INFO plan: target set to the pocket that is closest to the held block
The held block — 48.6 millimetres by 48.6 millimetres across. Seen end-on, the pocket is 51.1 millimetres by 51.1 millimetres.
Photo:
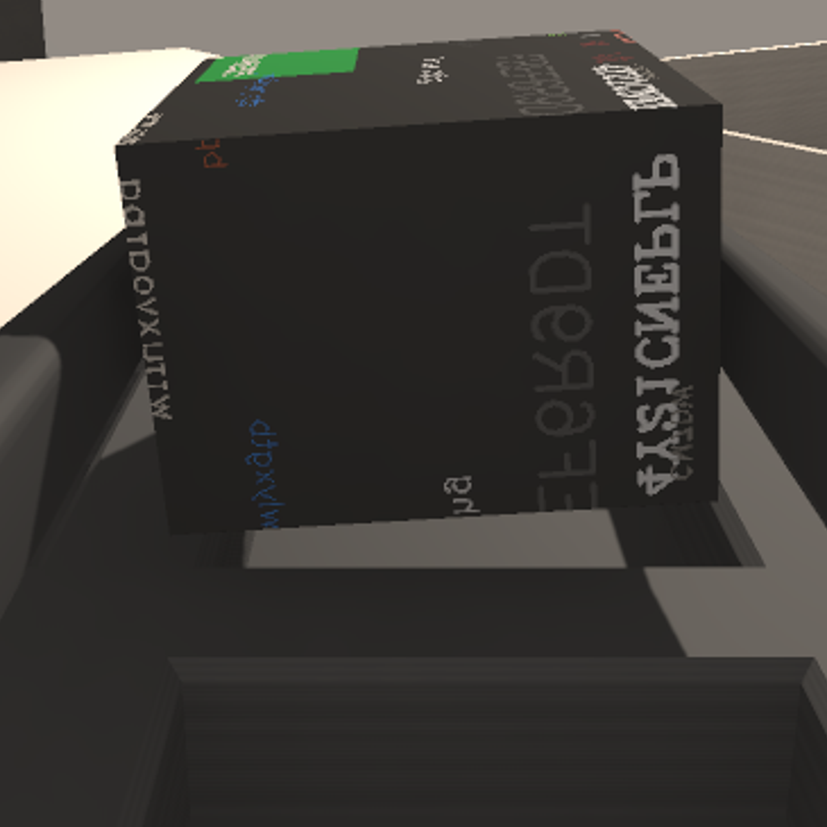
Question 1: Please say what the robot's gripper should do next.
Tilt the held block's back end 4° to the right, pivoting on its lower end. Move the held block 3.4 mm to the right and 8.3 mm further from the camera. Then push it straight in.
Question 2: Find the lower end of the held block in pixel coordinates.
x=435, y=405
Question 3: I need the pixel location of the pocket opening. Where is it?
x=465, y=443
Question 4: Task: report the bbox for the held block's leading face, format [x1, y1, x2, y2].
[169, 313, 718, 535]
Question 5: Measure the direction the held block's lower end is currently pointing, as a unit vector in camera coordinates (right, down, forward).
[0.07, 0.95, 0.30]
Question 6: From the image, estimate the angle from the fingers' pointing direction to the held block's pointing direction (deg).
89
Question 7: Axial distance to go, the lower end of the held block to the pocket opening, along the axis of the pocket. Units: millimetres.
8.3 mm
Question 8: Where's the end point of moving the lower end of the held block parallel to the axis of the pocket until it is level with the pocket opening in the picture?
x=434, y=475
